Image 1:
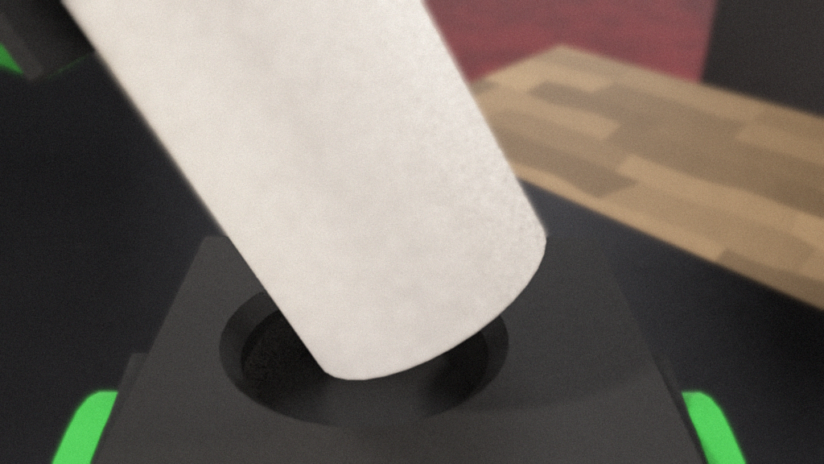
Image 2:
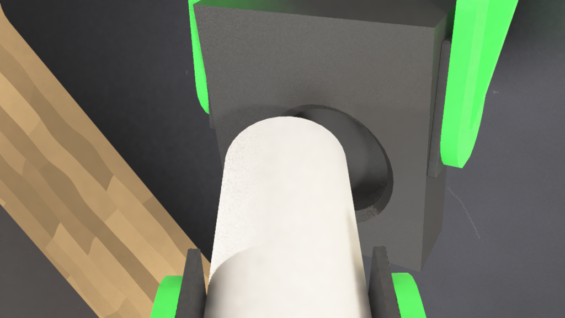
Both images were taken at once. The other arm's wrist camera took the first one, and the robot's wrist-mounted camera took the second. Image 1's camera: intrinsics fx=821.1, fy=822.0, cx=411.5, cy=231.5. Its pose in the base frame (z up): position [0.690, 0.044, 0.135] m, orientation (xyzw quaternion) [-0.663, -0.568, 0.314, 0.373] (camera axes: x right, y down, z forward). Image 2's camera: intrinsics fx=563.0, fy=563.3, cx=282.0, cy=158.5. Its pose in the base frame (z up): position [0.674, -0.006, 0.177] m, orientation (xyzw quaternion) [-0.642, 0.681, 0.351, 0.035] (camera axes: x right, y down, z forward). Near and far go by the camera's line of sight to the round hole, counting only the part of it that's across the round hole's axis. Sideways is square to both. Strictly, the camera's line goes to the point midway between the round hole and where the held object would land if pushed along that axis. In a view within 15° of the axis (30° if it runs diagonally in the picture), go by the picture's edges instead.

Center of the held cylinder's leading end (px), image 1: x=427, y=288
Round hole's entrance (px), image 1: x=365, y=333
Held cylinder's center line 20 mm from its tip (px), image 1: x=322, y=119
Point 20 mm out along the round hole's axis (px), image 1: x=361, y=156
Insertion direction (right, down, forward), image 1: [-0.01, 0.90, 0.44]
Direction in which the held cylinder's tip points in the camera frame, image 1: [0.49, 0.80, 0.35]
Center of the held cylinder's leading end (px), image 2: x=285, y=168
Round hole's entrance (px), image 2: x=327, y=167
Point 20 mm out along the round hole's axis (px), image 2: x=281, y=220
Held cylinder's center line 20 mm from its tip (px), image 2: x=286, y=233
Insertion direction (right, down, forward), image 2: [0.49, -0.51, 0.70]
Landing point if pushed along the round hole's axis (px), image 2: x=300, y=152
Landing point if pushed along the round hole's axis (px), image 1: x=425, y=345
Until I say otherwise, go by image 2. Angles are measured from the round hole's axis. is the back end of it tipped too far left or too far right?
right
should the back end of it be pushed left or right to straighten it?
left
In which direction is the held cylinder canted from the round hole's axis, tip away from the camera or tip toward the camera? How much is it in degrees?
16.7° away
